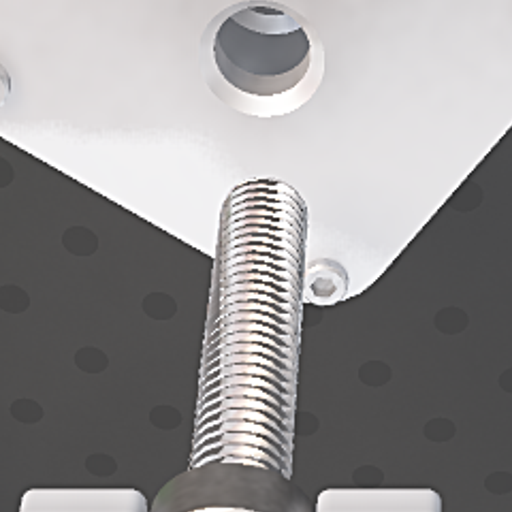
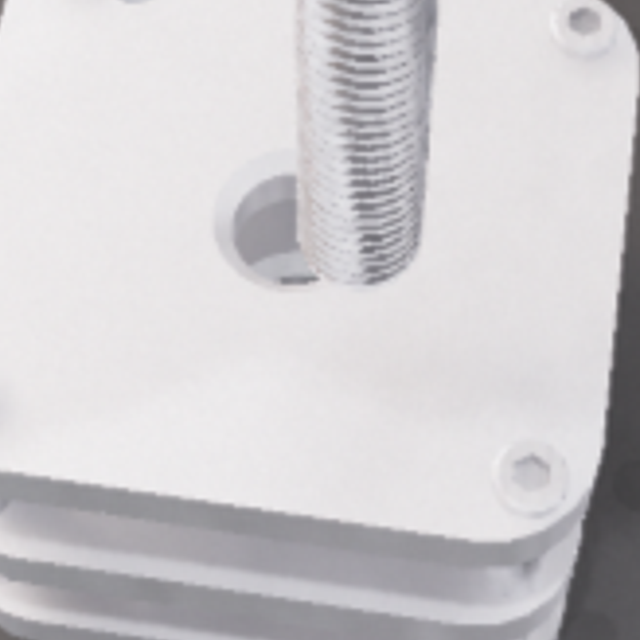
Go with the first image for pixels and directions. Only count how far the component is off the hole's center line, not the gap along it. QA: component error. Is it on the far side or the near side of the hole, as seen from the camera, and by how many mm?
Far side, 10.9 mm

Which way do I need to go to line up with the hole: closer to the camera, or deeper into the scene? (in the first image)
Closer to the camera.

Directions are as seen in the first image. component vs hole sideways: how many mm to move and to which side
2.1 mm, left

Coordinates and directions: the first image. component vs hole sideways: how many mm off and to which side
2.1 mm, right

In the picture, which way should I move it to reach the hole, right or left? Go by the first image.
left
